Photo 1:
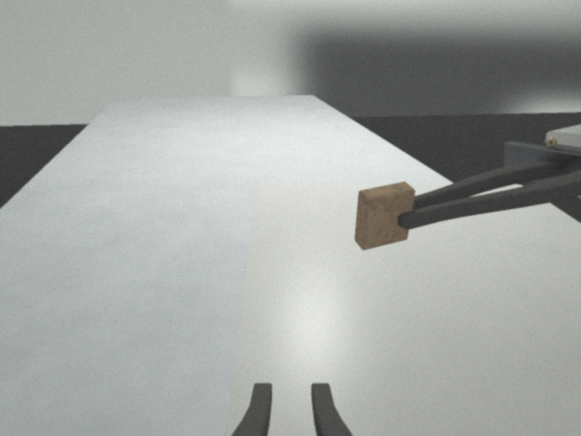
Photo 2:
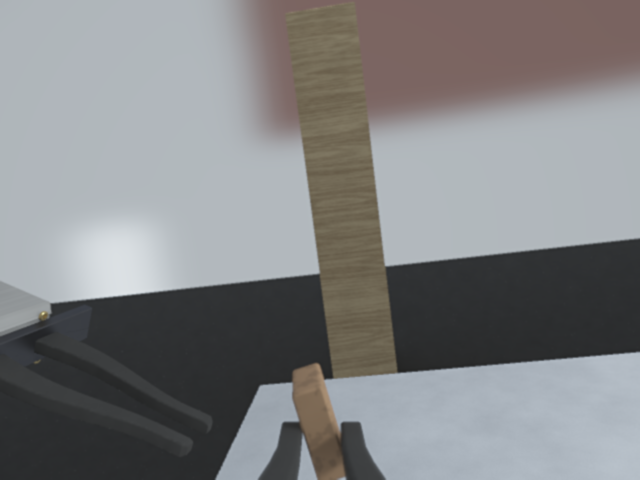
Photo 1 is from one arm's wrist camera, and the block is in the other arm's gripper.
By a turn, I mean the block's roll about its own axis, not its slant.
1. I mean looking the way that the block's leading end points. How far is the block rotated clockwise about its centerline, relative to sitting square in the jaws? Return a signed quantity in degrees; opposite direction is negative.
-17
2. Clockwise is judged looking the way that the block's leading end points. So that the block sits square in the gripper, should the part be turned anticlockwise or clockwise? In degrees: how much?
17° clockwise
